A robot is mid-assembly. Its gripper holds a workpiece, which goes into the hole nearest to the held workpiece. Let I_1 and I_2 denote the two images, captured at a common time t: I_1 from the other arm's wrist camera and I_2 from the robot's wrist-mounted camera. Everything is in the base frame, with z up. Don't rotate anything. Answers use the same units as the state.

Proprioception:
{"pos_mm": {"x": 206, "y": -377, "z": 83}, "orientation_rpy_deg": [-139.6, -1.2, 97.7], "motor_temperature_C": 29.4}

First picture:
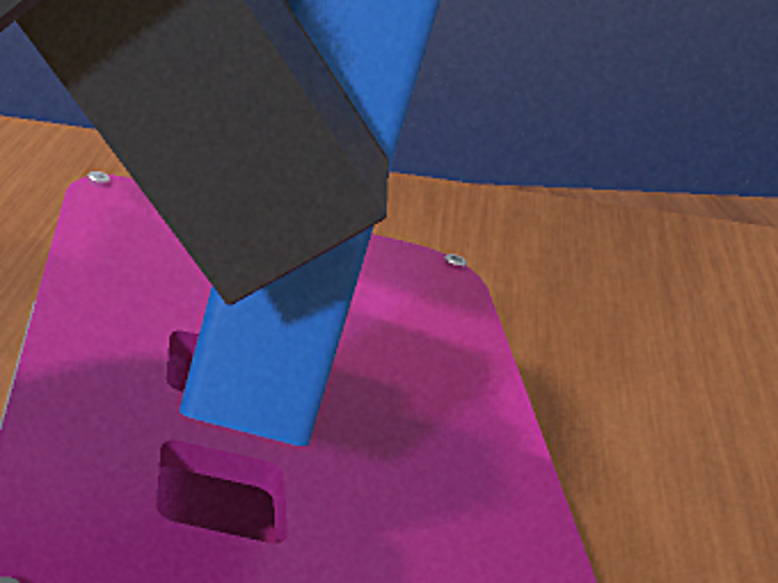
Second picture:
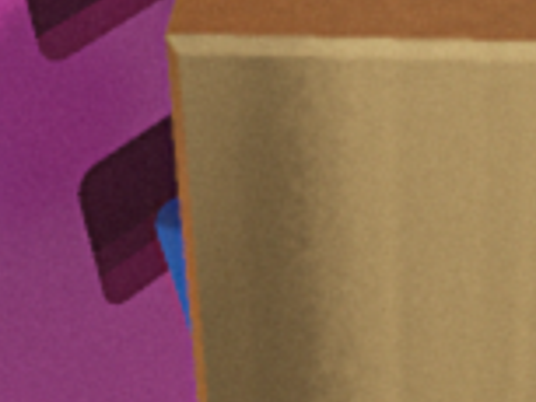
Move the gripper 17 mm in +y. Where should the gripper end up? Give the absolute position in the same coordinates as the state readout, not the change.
{"x": 206, "y": -360, "z": 83}
